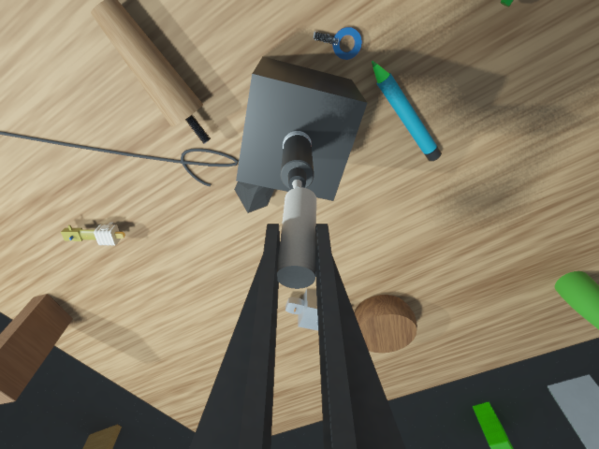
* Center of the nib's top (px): [297, 189]
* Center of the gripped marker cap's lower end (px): [300, 199]
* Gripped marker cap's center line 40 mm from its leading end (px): [296, 271]
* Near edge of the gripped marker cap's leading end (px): [300, 187]
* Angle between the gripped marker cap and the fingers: 5°
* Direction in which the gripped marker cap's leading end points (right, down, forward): [0.05, -0.71, 0.70]
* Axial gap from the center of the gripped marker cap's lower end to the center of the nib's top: 9.6 mm
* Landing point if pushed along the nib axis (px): [300, 189]
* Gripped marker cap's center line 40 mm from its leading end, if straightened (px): [301, 255]

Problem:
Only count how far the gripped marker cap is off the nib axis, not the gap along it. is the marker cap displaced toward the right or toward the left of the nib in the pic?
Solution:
toward the right

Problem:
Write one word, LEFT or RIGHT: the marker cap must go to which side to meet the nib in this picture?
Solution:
LEFT

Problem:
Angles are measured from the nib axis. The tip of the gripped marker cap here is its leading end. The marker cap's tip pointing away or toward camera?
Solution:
toward

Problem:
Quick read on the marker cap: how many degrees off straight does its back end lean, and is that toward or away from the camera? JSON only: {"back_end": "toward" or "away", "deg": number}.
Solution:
{"back_end": "away", "deg": 12}

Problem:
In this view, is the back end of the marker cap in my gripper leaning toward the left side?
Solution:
Yes
